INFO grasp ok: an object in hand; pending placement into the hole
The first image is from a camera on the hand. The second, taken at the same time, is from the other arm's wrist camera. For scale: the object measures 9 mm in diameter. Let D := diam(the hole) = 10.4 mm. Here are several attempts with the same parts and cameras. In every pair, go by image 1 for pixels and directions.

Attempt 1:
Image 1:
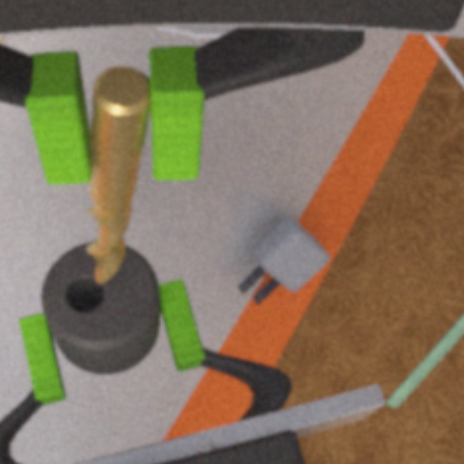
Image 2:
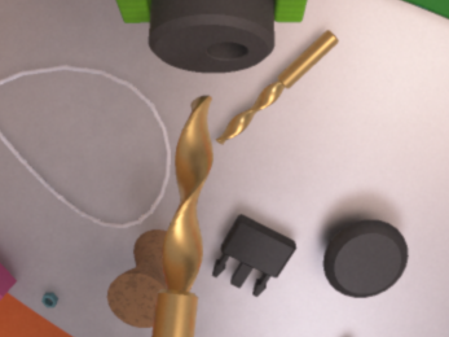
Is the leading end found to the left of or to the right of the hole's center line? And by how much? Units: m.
0.006 m right
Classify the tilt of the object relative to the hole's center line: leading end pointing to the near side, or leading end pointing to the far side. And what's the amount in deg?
7.7 degrees to the far side
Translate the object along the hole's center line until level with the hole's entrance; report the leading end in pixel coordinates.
[107, 289]
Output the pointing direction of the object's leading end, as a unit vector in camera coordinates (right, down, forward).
[-0.08, 0.21, 0.98]

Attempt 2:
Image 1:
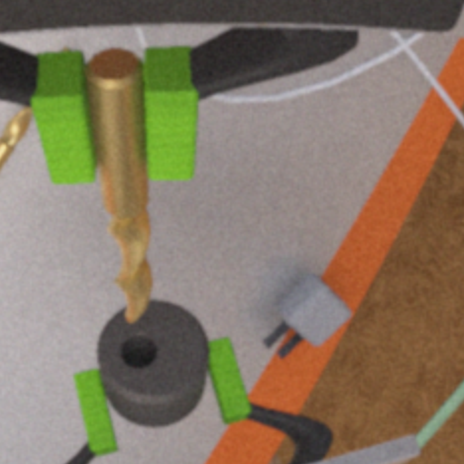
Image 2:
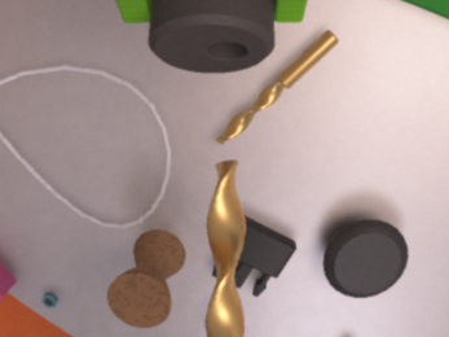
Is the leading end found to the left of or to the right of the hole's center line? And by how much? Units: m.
0.000 m
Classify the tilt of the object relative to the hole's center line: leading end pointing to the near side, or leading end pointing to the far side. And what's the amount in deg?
0.0 degrees
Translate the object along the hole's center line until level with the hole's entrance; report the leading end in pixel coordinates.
[139, 352]
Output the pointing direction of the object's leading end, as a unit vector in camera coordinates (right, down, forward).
[0.03, 0.38, 0.92]

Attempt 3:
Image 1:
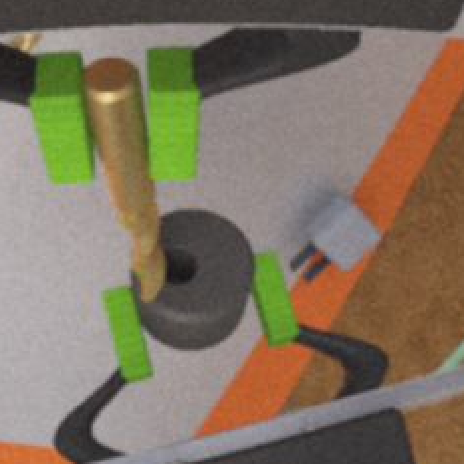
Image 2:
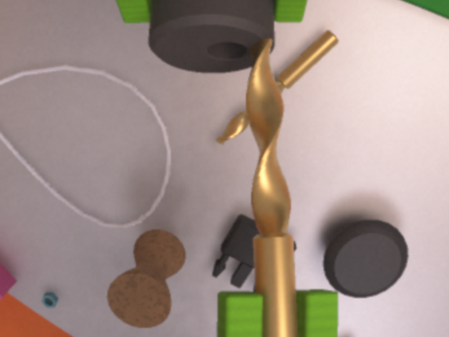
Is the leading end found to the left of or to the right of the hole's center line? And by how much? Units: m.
0.007 m left
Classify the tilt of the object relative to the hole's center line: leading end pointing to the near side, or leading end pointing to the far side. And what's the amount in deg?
0.1 degrees to the far side
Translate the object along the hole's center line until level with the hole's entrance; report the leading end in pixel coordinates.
[149, 286]
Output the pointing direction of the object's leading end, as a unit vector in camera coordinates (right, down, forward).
[0.08, 0.29, 0.95]

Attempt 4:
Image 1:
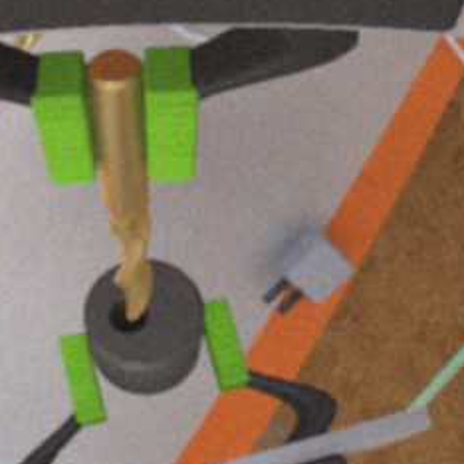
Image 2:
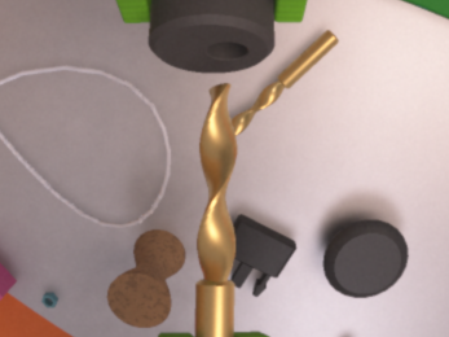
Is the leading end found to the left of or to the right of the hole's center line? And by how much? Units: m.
0.002 m right
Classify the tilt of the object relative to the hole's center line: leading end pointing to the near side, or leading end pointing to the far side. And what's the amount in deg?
3.3 degrees to the near side
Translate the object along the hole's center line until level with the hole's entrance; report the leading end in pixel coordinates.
[137, 320]
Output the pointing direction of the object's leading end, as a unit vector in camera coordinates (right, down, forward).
[0.03, 0.37, 0.93]

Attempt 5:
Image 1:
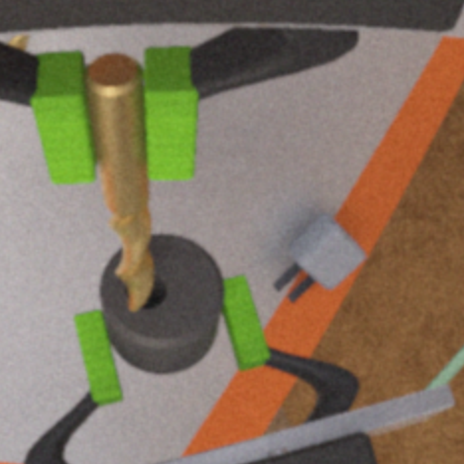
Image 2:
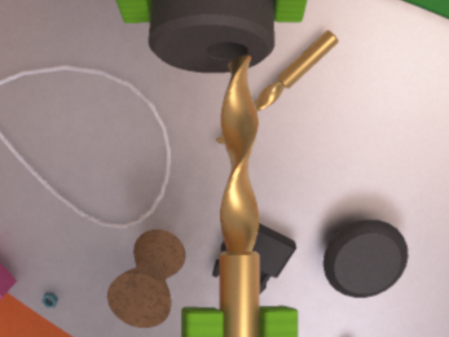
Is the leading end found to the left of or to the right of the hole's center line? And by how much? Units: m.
0.002 m left
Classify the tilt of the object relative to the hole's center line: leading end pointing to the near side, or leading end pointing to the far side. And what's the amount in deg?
1.0 degrees to the near side
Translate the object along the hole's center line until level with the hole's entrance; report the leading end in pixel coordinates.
[137, 301]
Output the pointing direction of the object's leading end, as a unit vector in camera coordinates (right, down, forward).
[0.04, 0.33, 0.94]
